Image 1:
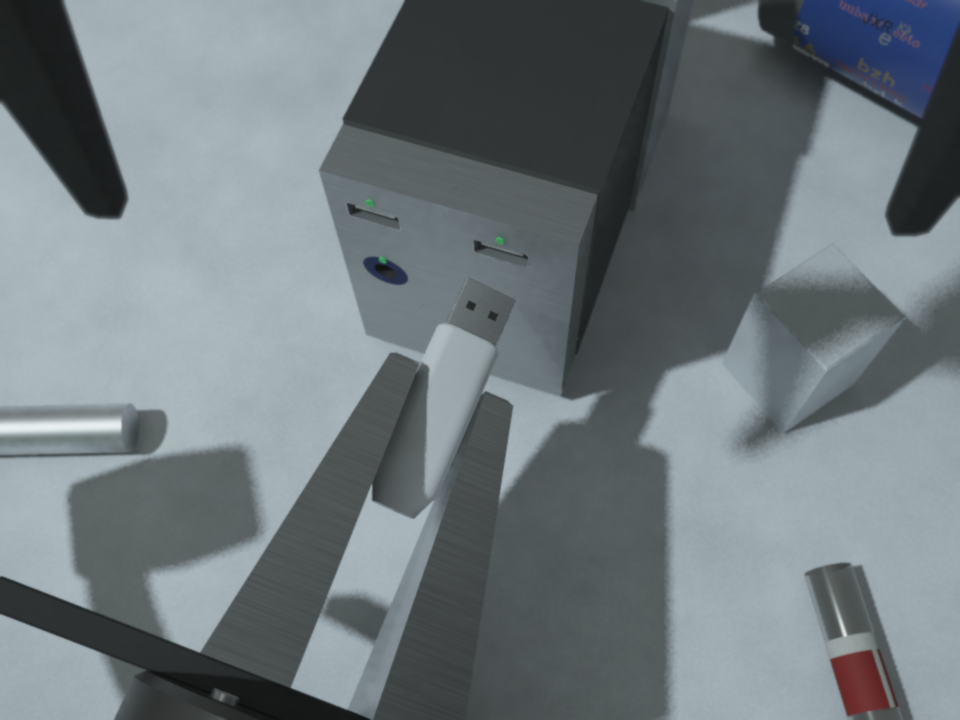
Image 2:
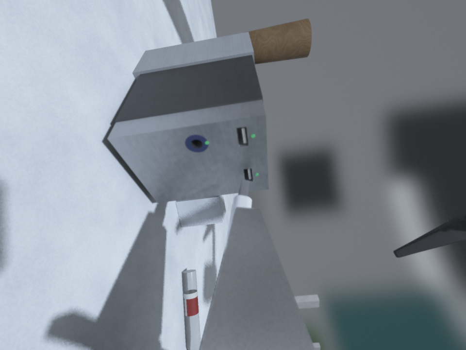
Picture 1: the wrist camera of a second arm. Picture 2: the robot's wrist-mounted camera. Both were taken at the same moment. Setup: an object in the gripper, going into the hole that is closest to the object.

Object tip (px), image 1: [490, 290]
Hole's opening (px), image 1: [500, 253]
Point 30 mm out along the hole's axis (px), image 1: [453, 369]
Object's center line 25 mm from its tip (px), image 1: [445, 391]
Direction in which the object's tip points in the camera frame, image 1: [0.39, -0.89, 0.23]
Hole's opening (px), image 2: [248, 175]
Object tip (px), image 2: [243, 186]
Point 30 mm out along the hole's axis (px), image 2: [253, 218]
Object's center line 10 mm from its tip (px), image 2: [242, 199]
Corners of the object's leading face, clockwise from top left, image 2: [241, 179], [249, 180], [245, 193], [238, 191]
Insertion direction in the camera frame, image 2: [-0.05, -0.76, 0.65]
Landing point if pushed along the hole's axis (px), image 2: [242, 176]
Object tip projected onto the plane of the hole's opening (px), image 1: [501, 261]

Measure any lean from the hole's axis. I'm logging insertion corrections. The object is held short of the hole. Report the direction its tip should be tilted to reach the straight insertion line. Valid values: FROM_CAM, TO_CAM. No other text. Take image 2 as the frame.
TO_CAM

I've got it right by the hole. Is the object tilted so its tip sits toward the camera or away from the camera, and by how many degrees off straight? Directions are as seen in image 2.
Tip away from the camera, 3°

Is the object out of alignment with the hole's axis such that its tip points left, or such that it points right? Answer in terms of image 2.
Right

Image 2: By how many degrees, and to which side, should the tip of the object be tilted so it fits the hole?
10° to the left

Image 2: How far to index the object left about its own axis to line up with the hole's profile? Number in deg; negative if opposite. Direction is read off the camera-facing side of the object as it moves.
17

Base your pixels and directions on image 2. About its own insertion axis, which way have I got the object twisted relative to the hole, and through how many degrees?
Clockwise, through 17 degrees.

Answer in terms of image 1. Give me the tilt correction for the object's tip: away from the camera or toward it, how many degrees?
Away from the camera, 10°

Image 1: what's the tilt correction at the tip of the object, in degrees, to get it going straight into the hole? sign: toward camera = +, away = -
-10°
